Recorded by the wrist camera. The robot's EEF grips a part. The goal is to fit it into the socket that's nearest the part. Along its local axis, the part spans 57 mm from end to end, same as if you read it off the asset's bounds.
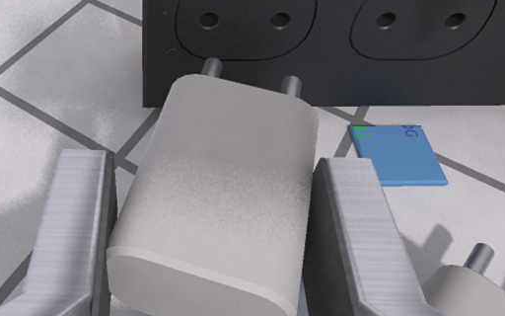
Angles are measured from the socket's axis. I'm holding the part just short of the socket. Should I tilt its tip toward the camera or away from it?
Toward the camera.

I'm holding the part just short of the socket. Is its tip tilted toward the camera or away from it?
Away from the camera.

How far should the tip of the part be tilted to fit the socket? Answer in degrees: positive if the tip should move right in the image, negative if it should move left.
-17.9°

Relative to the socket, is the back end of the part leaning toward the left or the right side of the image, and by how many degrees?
Toward the left side, 17.9 degrees

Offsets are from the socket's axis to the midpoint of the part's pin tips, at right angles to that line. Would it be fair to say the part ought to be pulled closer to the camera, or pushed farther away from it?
pulled

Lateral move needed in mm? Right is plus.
0.9 mm

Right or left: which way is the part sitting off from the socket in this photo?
left
